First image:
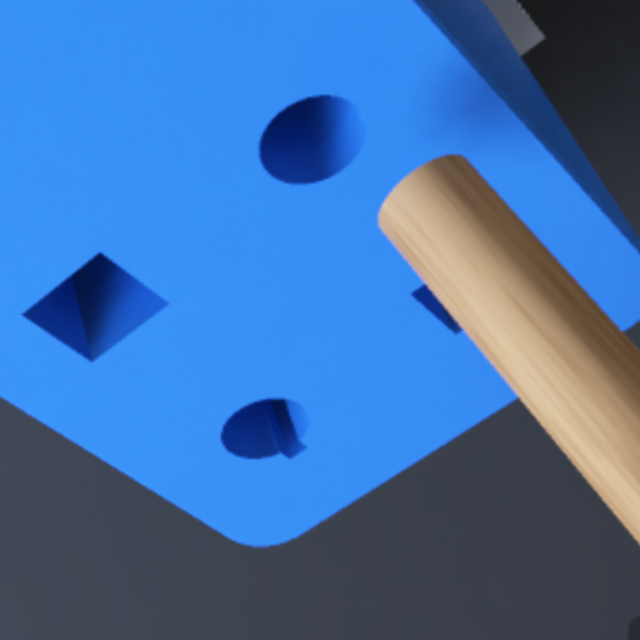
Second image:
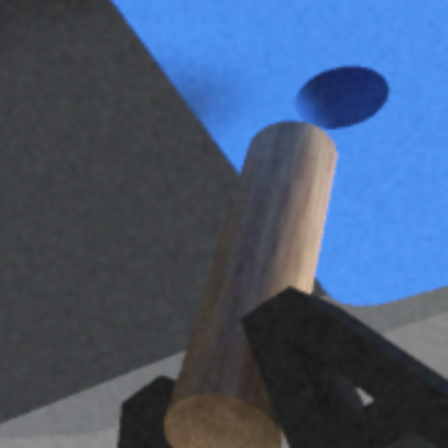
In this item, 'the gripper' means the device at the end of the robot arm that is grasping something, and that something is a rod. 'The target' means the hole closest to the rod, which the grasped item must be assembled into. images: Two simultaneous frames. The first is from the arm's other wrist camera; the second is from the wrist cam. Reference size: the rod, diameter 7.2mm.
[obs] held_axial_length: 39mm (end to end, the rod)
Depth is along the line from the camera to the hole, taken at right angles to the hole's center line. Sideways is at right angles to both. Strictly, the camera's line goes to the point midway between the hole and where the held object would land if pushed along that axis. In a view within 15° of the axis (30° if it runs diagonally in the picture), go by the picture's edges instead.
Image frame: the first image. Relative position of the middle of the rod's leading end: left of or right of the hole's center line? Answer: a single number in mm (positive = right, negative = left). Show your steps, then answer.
Tip at (423,195), hole at (312,141)
Gap along the axis ≈ 8.1 mm
Pushed straight in, it lands at (387,124)
Its miss has a component of 75.2 px right
Scale that way ≈ 14.62 px/mm
Offset = 75.2 / 14.62 = 5.1 mm
Answer: 5.1
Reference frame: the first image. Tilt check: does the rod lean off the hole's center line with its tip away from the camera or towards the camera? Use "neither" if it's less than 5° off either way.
Towards
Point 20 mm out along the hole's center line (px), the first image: (398,335)
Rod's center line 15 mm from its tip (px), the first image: (564,358)
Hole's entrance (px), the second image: (341,98)
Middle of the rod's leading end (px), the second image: (291,155)
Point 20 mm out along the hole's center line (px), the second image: (388,254)
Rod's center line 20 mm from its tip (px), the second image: (260,278)
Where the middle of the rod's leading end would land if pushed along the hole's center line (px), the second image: (277,98)
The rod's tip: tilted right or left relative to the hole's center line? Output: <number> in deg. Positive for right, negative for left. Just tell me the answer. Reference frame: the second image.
11
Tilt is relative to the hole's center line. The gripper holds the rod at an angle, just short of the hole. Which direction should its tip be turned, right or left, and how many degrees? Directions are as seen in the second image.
Left, 11 degrees
